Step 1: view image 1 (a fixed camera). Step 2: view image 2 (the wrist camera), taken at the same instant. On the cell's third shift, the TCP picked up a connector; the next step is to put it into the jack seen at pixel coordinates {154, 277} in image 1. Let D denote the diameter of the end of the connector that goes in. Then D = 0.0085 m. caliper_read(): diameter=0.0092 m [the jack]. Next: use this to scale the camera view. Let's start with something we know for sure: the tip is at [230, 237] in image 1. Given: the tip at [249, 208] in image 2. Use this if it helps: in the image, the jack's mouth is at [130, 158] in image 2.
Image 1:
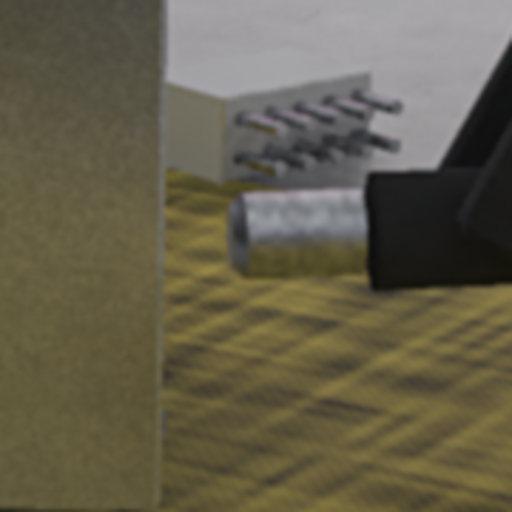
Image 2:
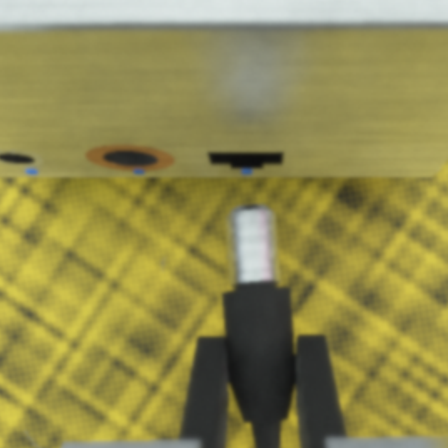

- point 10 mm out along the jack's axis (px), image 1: [264, 278]
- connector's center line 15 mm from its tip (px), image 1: [382, 231]
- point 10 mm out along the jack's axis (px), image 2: [130, 219]
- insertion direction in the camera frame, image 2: [0.01, -1.00, -0.04]
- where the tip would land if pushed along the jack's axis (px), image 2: [250, 161]
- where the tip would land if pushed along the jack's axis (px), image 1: [149, 236]
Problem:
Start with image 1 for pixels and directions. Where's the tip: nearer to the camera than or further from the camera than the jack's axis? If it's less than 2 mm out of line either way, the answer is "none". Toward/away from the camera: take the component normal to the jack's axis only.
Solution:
further
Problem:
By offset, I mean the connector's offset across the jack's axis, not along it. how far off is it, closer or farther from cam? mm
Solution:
farther, 20 mm
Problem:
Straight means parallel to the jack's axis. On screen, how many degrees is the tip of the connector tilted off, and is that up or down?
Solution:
3°, down
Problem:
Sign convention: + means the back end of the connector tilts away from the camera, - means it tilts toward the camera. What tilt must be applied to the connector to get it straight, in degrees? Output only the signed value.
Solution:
-4
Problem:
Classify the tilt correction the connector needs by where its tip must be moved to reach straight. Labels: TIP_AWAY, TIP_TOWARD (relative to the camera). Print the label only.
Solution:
TIP_AWAY
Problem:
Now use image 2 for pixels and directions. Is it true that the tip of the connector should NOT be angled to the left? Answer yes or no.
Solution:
yes
